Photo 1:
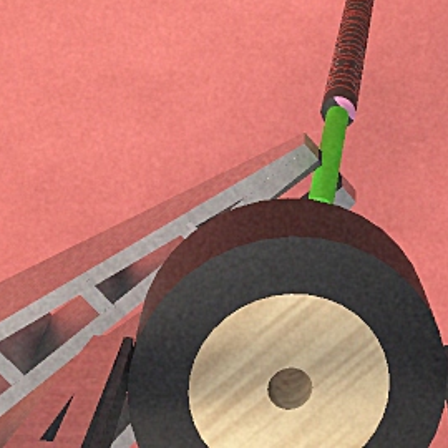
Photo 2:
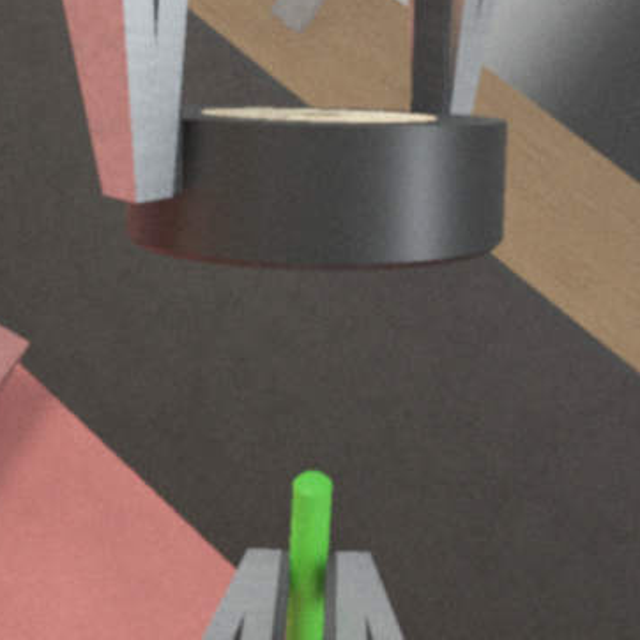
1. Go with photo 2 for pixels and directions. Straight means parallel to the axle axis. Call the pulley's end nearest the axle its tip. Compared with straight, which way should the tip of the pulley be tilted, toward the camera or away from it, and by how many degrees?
Away from the camera, 15°
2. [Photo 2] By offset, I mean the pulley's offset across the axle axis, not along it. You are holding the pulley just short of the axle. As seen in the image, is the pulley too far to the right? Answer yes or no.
No
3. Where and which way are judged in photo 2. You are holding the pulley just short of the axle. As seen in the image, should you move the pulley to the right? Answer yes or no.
Yes
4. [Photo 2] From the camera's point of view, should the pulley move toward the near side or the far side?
Toward the far side.
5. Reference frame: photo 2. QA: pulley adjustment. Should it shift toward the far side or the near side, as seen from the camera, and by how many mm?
Far side, 0.8 mm
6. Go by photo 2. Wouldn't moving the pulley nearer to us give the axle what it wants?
No
